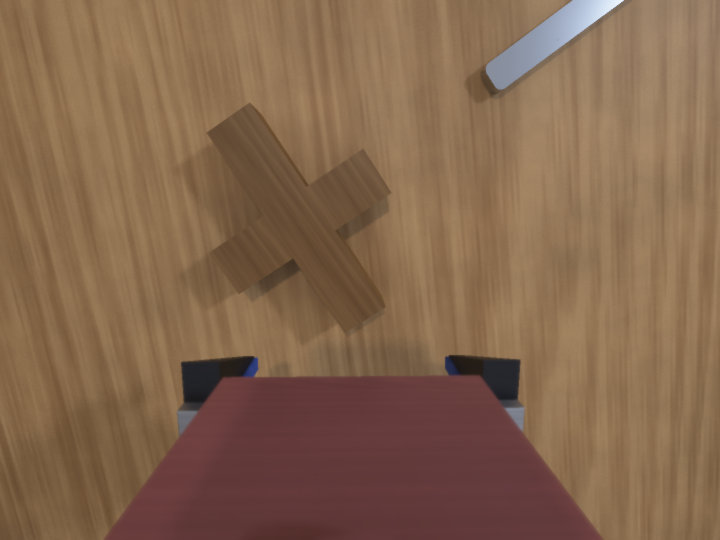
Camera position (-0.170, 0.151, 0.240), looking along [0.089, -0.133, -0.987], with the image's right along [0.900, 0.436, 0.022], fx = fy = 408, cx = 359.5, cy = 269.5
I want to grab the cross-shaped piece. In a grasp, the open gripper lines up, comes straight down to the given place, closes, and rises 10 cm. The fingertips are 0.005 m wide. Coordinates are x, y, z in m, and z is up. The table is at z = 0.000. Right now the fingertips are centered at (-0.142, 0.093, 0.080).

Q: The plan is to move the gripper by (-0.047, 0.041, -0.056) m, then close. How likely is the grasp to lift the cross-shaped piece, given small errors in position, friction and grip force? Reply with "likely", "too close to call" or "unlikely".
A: likely

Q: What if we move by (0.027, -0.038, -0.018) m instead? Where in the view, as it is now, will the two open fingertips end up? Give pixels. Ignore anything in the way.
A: (286, 440) and (448, 438)

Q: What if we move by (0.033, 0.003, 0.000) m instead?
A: (334, 390) and (517, 388)

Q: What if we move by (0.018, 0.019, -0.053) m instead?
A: (326, 308) and (469, 307)

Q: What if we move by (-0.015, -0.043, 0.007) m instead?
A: (176, 447) and (367, 445)
